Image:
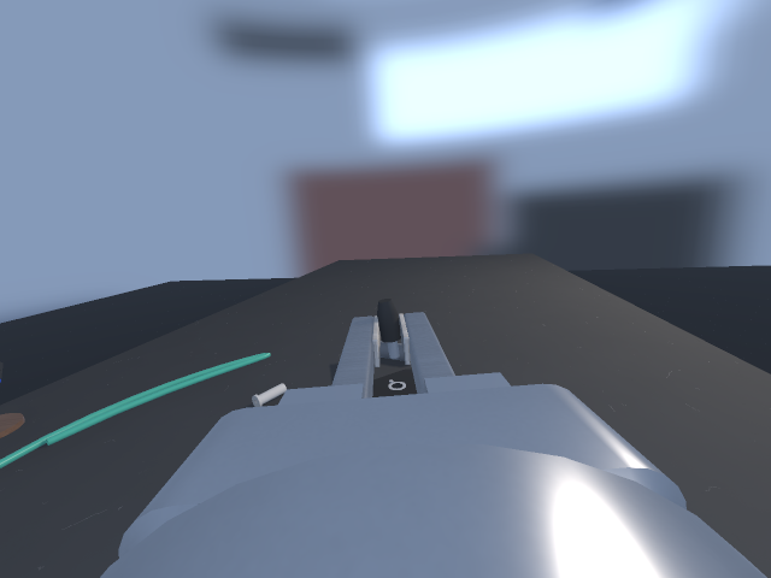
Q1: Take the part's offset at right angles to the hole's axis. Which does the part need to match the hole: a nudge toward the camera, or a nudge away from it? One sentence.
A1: It needs a nudge toward the camera.
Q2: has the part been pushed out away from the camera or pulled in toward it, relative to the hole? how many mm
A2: pushed out away from the camera, 12.3 mm
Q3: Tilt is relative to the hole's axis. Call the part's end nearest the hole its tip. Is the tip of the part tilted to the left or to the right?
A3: The tip is tilted to the right.
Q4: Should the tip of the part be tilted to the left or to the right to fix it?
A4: The tip should be tilted to the left.
